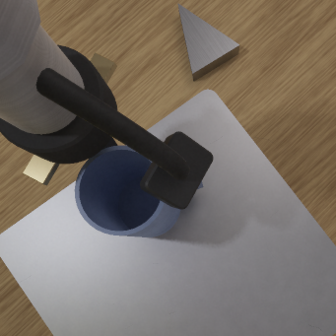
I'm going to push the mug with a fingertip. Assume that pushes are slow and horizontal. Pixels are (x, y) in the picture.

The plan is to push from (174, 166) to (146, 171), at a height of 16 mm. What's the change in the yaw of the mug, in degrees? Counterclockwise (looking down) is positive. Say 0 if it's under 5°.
33
